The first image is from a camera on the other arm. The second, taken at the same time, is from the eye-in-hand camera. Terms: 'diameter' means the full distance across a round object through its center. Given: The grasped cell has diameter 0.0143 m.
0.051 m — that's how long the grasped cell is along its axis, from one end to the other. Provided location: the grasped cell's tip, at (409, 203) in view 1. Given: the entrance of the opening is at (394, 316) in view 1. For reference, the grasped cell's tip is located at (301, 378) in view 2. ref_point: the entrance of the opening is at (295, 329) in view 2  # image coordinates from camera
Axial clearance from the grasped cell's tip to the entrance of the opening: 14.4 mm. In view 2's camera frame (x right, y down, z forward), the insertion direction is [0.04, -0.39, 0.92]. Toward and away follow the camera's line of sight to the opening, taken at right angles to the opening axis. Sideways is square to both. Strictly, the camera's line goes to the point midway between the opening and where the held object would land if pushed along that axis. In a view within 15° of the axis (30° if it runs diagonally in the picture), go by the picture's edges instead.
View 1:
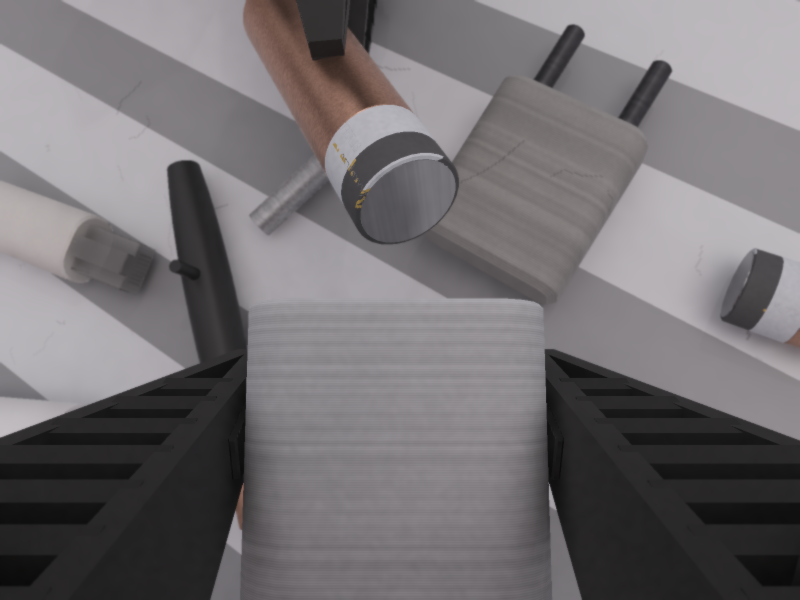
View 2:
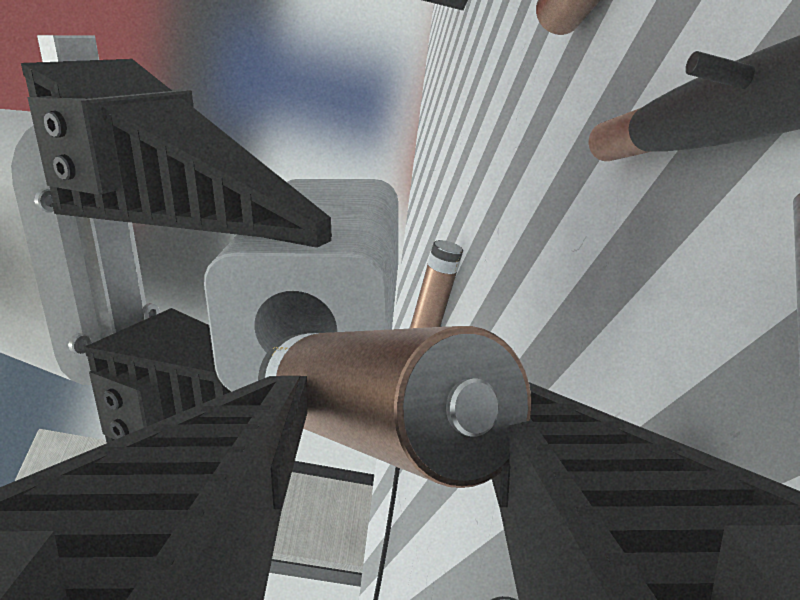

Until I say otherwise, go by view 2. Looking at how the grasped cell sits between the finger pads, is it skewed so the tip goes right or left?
left
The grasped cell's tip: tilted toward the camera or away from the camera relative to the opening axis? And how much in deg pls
35 deg away
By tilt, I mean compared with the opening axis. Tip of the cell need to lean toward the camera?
Yes
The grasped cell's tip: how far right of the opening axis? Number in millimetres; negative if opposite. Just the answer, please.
+3.9
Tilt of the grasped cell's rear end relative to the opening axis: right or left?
right
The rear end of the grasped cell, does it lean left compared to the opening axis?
no
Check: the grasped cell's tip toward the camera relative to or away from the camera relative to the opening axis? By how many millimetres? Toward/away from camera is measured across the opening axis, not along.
0.3 mm away
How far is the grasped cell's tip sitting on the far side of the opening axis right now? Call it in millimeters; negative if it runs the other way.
+0.3
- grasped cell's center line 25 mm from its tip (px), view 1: (337, 95)
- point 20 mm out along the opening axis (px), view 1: (394, 149)
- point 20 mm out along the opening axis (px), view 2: (271, 386)
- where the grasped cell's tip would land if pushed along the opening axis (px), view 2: (315, 338)
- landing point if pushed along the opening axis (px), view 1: (409, 319)
